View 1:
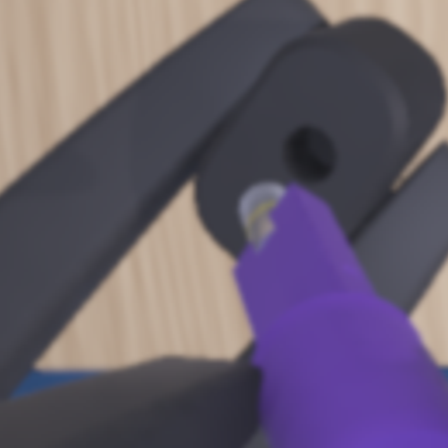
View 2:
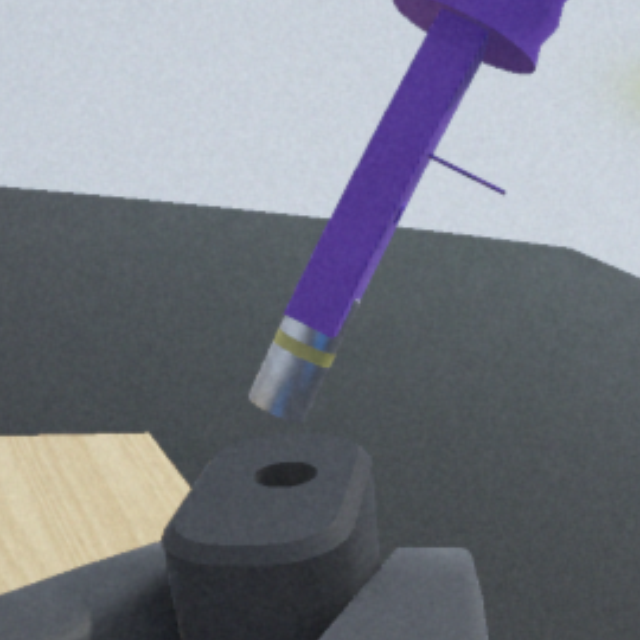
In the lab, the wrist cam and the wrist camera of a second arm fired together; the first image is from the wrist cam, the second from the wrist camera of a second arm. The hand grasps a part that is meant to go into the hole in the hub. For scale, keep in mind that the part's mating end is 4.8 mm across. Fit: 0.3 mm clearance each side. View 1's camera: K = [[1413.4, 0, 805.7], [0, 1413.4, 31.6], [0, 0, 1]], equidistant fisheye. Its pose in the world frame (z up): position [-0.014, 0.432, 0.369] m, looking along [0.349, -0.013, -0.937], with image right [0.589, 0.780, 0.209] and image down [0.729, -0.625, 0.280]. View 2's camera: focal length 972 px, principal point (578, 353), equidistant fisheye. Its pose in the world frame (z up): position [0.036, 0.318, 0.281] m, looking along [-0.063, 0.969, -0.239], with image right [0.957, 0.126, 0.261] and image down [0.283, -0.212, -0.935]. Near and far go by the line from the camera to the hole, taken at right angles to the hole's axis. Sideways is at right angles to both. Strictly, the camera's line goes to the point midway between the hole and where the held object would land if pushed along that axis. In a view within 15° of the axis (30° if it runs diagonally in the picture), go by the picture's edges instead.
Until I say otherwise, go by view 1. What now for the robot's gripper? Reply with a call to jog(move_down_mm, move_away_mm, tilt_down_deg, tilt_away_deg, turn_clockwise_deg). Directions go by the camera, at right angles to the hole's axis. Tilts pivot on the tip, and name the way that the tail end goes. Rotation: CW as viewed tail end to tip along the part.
jog(-1.8, -3.3, -22, 22, 0)

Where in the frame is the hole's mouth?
(309, 155)

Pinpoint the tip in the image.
(266, 208)

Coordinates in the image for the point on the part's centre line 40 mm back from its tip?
(365, 432)

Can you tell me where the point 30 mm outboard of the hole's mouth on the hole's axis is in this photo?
(172, 241)

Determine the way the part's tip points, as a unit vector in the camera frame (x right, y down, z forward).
[-0.49, -0.24, 0.84]

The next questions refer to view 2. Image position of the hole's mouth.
(285, 474)

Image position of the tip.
(275, 409)

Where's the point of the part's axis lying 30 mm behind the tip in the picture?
(449, 60)

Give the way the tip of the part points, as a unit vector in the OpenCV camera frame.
[-0.45, 0.90, 0.00]

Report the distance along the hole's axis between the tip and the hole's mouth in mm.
7.0 mm

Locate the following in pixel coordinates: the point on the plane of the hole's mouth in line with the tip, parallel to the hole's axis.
(284, 492)

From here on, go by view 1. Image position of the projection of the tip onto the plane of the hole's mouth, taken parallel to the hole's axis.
(293, 189)
